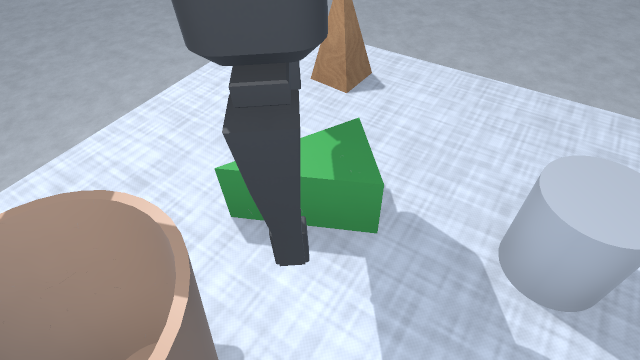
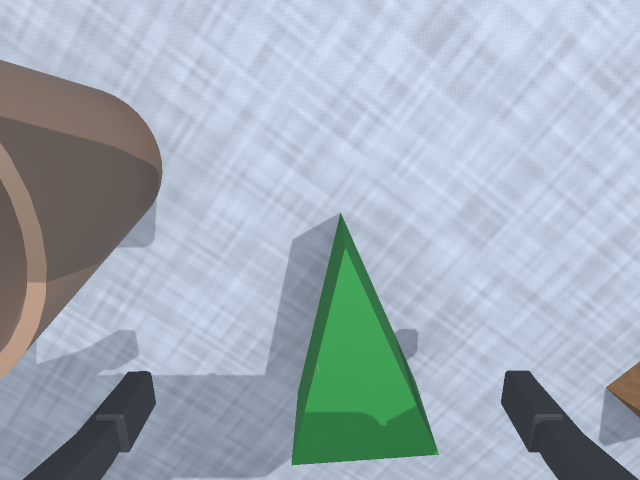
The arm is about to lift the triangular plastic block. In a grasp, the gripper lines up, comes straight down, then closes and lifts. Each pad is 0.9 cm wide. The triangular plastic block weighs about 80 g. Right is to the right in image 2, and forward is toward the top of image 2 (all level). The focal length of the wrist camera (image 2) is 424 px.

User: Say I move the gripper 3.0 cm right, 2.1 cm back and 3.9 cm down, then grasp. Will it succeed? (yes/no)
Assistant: yes
